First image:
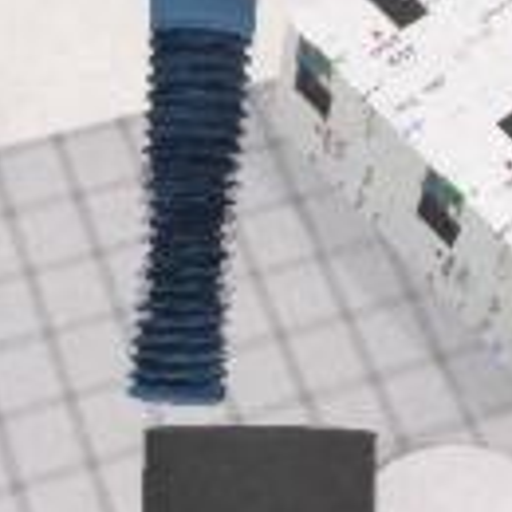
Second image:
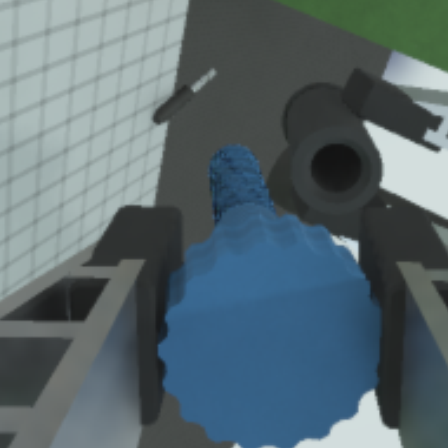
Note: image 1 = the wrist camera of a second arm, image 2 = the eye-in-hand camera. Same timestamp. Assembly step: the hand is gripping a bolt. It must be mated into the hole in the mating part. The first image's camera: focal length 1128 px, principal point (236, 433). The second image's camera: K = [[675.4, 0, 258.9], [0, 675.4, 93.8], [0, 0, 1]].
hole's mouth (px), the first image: (259, 430)
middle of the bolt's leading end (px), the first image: (176, 398)
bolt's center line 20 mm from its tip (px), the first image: (188, 222)
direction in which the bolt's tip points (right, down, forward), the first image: [-0.08, 0.98, 0.16]
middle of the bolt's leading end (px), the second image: (233, 167)
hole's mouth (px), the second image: (337, 170)
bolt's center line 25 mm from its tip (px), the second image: (241, 204)
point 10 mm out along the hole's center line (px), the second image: (341, 184)
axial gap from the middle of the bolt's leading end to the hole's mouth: 2.4 mm
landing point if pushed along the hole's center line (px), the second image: (233, 164)
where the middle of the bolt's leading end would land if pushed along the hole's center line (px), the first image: (176, 419)
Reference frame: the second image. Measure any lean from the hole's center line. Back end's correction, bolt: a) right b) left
b
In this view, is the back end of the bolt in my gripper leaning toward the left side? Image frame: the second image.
No
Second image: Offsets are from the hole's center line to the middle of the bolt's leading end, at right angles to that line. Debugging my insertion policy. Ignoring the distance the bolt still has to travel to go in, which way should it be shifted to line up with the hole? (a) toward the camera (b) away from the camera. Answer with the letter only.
b
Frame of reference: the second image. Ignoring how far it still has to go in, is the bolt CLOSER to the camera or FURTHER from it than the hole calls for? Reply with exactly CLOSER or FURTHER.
CLOSER
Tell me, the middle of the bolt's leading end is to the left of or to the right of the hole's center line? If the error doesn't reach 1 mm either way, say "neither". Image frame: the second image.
left
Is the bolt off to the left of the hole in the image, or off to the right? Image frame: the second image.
It's off to the left.
